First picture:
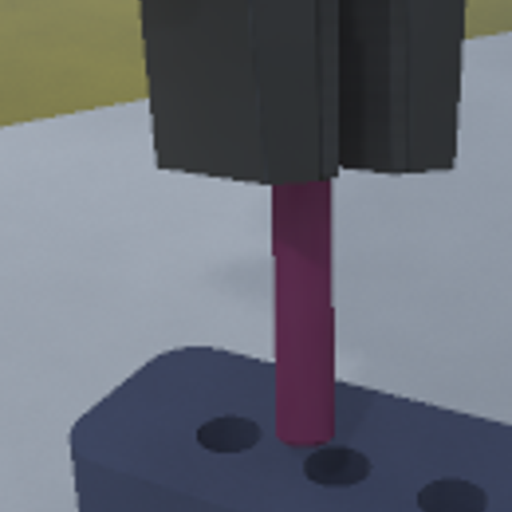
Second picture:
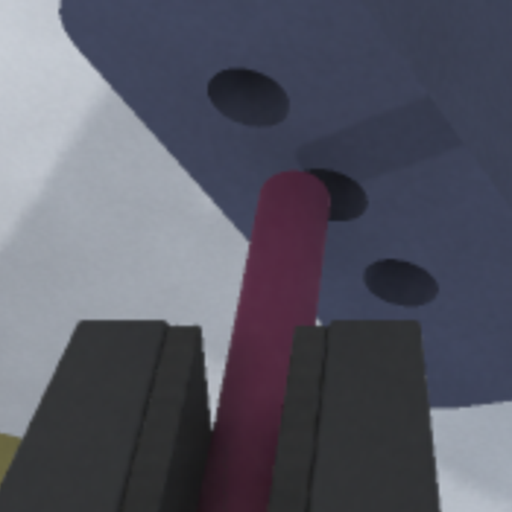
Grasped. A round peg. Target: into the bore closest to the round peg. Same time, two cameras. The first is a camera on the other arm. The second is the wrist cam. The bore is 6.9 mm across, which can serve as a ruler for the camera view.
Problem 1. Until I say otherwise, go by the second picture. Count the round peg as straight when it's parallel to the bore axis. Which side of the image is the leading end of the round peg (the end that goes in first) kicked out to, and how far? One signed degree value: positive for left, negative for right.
6°
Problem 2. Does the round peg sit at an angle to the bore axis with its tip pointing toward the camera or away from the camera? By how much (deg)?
away, 18°
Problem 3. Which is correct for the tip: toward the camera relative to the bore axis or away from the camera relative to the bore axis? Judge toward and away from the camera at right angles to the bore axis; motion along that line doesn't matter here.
toward
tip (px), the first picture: [305, 441]
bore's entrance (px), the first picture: [336, 466]
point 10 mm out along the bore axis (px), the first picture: [337, 382]
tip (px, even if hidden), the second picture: [295, 195]
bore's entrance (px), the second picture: [328, 195]
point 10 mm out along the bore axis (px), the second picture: [297, 292]
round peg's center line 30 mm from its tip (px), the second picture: [252, 467]
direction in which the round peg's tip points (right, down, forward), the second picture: [-0.01, -0.42, 0.91]
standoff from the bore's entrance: 2 mm
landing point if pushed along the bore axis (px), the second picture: [303, 172]
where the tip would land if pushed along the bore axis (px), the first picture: [305, 461]
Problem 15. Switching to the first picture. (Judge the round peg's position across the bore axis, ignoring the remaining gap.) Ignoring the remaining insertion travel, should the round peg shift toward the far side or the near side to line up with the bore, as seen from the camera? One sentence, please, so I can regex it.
It should shift toward the near side.
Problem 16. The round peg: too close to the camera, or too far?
Too far
